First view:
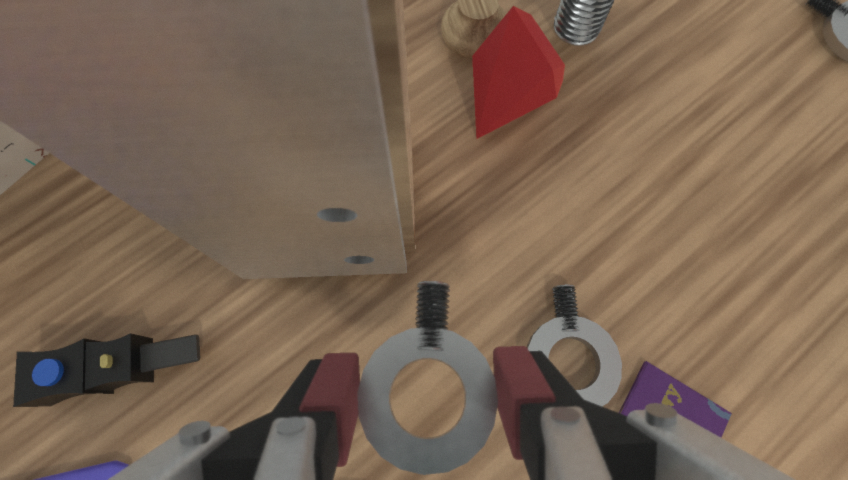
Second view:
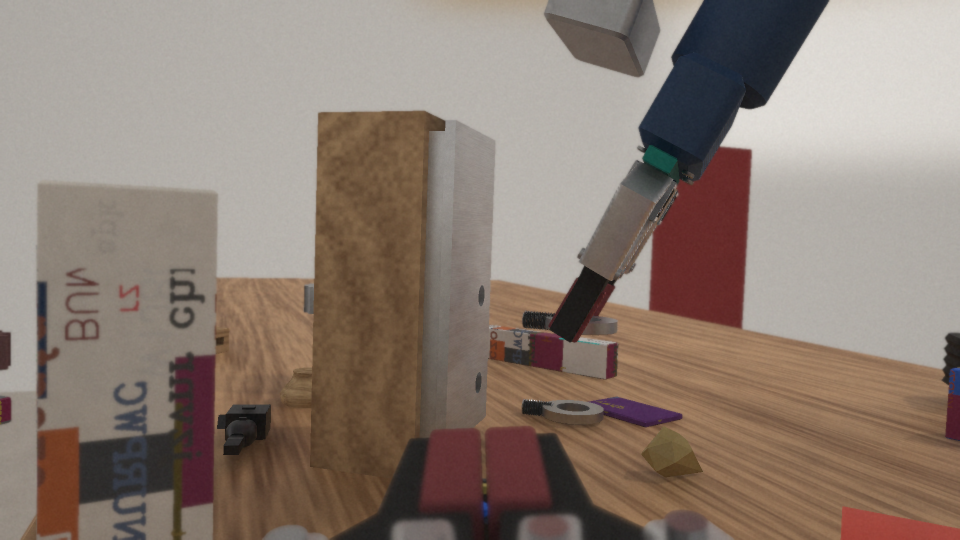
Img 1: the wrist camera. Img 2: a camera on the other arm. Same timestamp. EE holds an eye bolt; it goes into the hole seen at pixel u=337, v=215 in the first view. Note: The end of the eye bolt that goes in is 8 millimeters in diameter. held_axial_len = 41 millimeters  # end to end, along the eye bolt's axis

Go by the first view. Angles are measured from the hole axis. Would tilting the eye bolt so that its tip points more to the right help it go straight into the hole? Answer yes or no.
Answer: no
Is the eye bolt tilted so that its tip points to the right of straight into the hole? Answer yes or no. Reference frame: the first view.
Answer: yes
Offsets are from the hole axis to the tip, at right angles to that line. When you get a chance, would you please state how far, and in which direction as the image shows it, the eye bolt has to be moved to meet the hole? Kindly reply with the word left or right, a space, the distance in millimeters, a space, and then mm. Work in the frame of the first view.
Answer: left 21.8 mm
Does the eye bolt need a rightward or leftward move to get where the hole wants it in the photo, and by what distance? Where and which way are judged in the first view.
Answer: Leftward, 21.8 mm
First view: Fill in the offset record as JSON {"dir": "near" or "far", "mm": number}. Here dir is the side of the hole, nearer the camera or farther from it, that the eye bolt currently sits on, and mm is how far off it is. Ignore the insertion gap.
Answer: {"dir": "far", "mm": 9.5}
